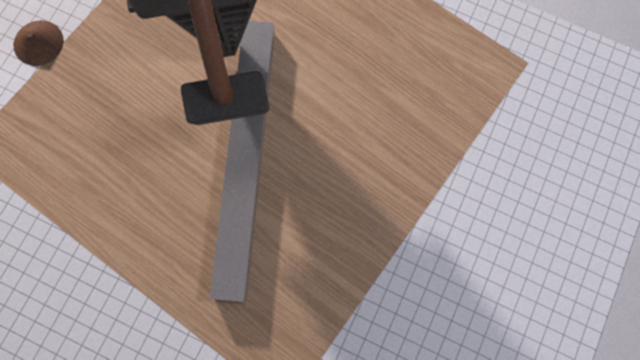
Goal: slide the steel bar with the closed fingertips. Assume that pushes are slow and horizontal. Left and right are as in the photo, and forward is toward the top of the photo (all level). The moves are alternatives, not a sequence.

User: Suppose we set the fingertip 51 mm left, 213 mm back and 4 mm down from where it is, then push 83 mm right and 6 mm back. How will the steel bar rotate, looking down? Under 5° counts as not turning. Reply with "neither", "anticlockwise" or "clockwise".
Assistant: anticlockwise

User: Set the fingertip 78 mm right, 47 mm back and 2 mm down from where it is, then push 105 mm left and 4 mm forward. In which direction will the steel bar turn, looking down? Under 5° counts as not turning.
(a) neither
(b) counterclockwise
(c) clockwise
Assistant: b

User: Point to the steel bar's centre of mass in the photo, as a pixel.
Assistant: (244, 155)

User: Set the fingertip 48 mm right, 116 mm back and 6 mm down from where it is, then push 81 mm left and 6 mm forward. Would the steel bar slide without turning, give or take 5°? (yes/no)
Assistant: no

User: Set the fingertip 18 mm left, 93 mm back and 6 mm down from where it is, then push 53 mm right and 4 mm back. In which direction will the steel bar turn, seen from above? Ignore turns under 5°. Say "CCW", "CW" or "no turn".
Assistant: CW

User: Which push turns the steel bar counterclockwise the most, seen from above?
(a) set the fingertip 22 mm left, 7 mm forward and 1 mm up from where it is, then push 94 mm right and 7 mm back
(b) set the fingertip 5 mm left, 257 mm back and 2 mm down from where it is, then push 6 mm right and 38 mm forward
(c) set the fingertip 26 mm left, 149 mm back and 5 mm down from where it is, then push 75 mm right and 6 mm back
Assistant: (c)
